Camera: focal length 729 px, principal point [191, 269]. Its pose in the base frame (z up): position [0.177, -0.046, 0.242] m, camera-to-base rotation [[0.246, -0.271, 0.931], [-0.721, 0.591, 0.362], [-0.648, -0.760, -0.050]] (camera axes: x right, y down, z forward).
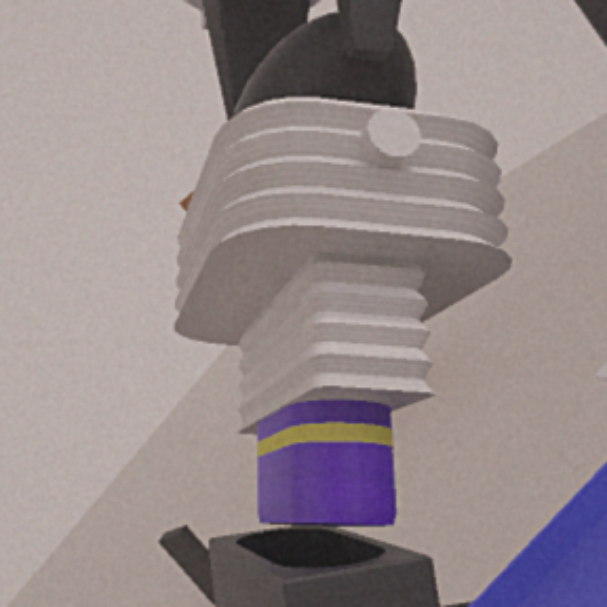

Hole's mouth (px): [303, 545]
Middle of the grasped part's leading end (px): [321, 524]
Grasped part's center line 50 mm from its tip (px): [313, 197]
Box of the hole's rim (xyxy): [236, 527, 385, 568]
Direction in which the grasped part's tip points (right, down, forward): [-0.04, 0.94, -0.34]
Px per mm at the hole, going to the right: 7.1
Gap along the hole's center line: 3.0 mm
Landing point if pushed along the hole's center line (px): [324, 547]
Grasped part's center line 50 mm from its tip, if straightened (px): [274, 181]
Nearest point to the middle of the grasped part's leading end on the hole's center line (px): [301, 523]

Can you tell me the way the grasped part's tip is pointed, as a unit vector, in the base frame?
[-0.58, 0.46, -0.67]

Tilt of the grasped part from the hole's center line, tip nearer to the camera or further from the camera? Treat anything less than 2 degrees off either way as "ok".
Nearer

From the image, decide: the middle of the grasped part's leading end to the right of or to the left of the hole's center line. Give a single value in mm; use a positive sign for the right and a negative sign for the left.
+2.8

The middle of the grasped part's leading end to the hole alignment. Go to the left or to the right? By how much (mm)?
Left, 2.8 mm

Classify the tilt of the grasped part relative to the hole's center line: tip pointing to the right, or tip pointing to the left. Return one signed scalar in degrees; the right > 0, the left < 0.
-7

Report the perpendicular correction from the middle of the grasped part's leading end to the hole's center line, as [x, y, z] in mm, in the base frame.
[2.0, 3.3, 0.7]

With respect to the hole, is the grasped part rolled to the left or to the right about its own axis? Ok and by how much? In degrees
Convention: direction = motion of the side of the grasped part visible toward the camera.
Left, 3 degrees

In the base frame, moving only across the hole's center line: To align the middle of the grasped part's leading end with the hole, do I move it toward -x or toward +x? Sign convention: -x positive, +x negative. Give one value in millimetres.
-2.0
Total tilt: 12 degrees
